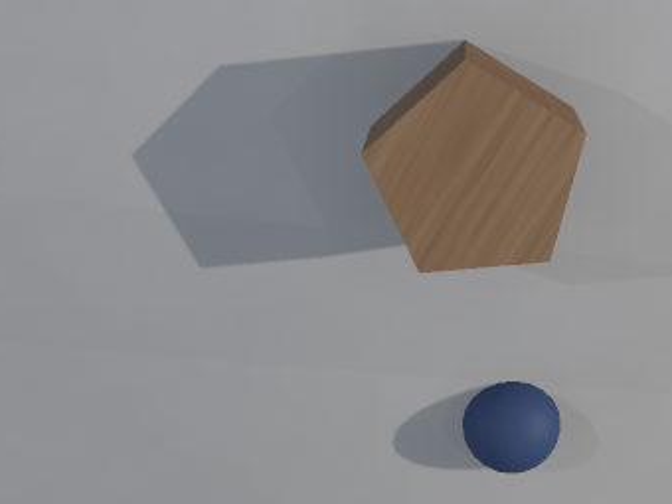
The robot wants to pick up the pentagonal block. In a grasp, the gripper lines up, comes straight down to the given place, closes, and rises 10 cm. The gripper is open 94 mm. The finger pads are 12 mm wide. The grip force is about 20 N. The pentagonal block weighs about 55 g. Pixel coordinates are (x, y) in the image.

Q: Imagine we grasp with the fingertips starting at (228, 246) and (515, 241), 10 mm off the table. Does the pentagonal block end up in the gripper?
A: No.
